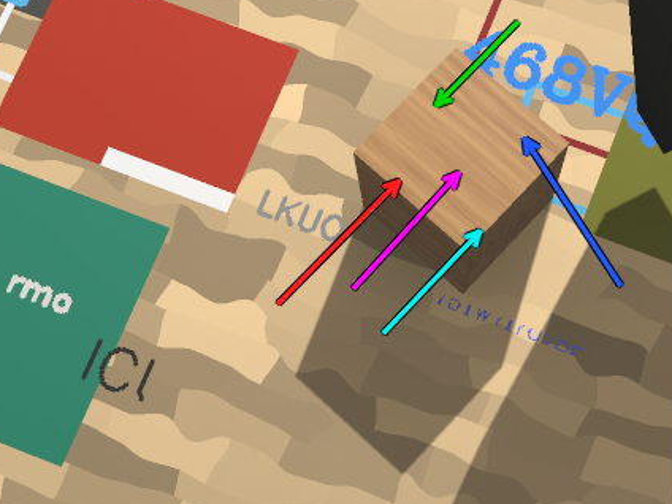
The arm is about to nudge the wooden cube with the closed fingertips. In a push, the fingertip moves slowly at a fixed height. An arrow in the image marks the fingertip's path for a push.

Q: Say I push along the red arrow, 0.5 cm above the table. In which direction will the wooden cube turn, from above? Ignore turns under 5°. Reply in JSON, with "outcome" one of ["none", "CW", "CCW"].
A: {"outcome": "CW"}
